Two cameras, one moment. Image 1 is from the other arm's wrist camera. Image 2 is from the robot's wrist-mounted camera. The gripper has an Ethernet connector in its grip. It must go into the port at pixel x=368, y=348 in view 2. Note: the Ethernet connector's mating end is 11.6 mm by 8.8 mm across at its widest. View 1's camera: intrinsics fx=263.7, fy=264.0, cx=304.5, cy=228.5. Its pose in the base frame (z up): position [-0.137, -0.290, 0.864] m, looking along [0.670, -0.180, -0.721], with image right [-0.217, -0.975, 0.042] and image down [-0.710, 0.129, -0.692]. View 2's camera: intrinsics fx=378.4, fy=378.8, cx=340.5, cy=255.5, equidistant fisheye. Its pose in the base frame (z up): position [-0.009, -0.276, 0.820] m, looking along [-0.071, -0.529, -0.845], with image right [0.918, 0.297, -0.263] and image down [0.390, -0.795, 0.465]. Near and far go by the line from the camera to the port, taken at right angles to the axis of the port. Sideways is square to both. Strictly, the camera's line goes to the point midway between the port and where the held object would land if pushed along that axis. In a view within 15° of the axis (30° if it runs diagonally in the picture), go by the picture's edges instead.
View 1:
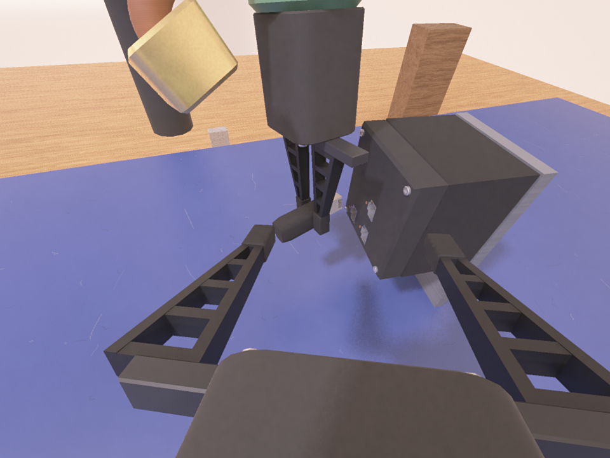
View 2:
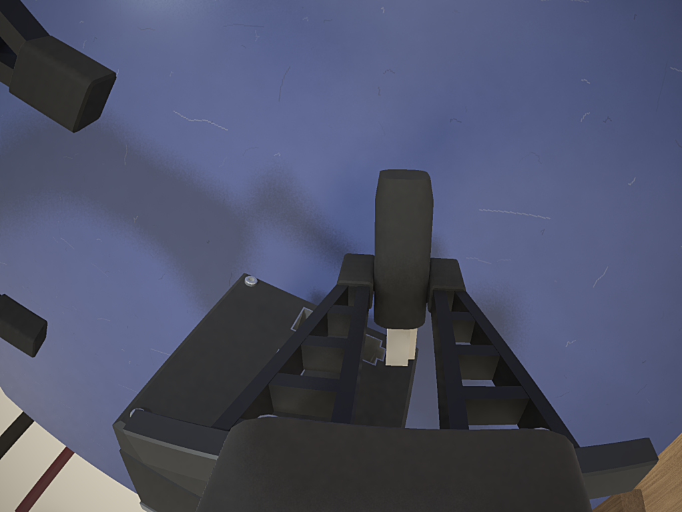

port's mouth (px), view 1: (353, 213)
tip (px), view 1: (339, 200)
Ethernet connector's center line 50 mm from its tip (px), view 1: (284, 229)
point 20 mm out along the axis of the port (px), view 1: (329, 216)
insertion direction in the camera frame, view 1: [0.98, -0.13, 0.18]
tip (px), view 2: (396, 354)
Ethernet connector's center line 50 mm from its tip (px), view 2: (403, 196)
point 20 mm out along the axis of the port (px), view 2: (390, 307)
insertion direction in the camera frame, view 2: [-0.30, 0.79, 0.53]
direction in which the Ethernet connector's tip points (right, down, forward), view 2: [0.02, 0.93, 0.37]
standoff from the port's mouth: 10.5 mm
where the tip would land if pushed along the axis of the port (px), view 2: (384, 374)
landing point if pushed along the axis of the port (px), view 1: (352, 198)
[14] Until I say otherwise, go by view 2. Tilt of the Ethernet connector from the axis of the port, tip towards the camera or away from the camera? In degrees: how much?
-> towards, 2.8 degrees
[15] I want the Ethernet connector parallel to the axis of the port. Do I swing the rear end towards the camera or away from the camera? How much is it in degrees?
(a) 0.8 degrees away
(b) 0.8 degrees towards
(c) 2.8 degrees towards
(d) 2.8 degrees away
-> c
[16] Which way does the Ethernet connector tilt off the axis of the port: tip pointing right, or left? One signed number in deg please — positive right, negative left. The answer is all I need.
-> 21.7
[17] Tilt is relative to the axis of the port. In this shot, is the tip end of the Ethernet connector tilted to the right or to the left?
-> It's tilted to the right.
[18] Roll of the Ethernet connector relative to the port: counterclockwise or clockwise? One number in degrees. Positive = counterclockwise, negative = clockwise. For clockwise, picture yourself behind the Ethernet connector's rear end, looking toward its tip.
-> 7.4
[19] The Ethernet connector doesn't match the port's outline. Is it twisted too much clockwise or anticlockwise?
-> anticlockwise
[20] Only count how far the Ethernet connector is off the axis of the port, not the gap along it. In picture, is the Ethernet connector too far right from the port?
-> Yes
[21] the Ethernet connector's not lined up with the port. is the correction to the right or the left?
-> to the left
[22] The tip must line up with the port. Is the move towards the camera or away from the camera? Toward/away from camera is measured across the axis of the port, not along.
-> away
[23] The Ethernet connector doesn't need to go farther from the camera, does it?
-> Yes, it does.
